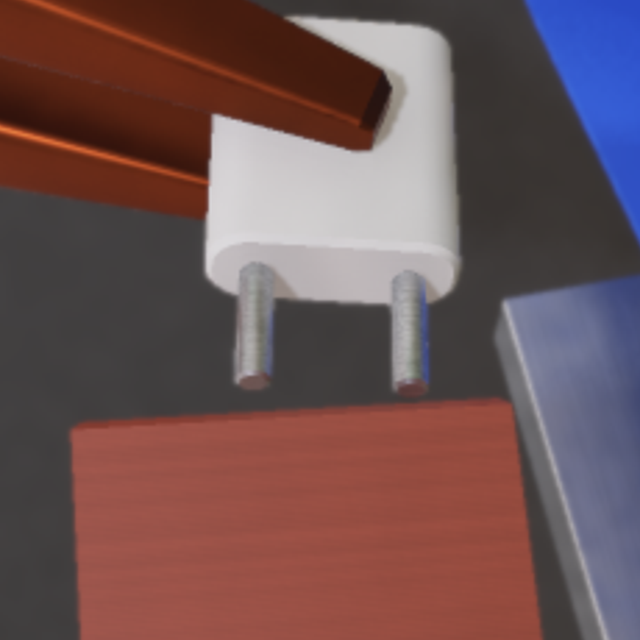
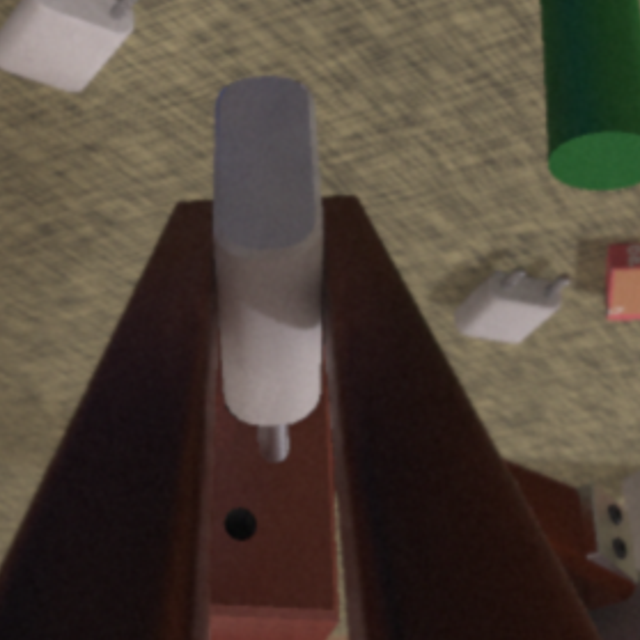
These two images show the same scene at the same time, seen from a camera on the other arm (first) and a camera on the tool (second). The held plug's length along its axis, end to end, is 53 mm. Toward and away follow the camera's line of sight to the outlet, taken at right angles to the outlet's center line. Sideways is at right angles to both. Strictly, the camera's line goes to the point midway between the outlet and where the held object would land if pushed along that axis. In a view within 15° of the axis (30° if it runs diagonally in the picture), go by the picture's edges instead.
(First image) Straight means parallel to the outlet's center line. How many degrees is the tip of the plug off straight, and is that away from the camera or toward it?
14°, toward the camera
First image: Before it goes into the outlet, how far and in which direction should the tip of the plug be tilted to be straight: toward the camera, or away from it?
14° away from the camera
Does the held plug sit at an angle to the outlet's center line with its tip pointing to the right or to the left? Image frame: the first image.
left
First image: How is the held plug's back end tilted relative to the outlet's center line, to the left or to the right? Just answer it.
right
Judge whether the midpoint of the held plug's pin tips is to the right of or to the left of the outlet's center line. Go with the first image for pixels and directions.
right
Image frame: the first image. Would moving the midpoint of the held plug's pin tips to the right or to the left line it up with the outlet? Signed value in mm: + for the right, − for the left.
-8.8
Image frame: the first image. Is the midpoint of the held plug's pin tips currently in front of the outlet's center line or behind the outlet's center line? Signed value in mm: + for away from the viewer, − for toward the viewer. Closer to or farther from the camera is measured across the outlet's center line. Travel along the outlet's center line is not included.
-2.8
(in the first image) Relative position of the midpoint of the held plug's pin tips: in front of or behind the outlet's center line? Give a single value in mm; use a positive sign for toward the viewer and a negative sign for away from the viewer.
+2.8
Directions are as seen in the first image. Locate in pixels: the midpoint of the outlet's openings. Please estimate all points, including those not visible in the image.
[263, 443]
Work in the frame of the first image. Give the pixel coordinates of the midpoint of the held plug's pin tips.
[332, 386]
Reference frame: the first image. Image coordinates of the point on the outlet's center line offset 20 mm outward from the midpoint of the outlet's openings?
[251, 287]
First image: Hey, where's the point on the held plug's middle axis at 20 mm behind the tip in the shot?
[332, 250]
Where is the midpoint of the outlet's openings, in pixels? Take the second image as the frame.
[240, 461]
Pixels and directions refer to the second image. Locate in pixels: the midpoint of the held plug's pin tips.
[272, 395]
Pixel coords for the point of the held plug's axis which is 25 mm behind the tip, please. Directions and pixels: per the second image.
[269, 294]
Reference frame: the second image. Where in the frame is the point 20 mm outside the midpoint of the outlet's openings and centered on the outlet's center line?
[268, 401]
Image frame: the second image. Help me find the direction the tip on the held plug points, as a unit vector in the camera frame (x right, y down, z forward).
[-0.01, 0.76, 0.65]
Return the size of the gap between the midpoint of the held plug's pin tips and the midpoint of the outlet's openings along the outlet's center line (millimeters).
5.5
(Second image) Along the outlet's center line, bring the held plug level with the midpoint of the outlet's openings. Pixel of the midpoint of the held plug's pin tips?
[264, 411]
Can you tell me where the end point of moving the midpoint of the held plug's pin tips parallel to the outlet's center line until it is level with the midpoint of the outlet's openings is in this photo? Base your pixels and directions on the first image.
[336, 430]
